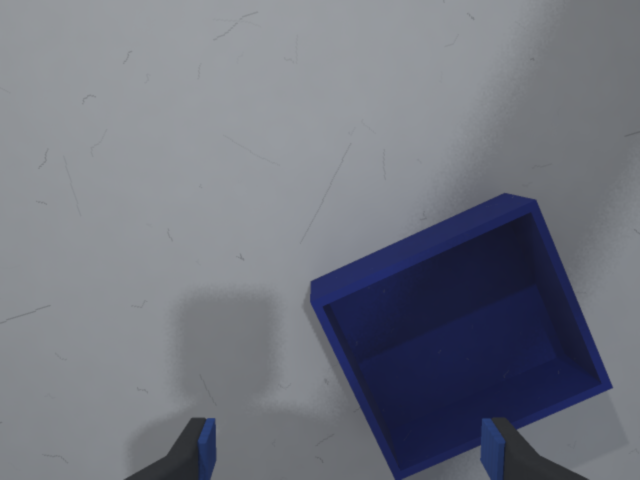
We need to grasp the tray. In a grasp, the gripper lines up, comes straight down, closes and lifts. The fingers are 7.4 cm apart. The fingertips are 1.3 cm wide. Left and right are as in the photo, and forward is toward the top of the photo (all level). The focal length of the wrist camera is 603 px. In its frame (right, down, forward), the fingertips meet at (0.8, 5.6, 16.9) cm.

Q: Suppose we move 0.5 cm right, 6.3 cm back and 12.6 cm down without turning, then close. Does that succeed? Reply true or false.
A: false

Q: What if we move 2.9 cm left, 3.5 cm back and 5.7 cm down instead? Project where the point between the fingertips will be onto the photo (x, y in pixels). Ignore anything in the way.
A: (264, 456)
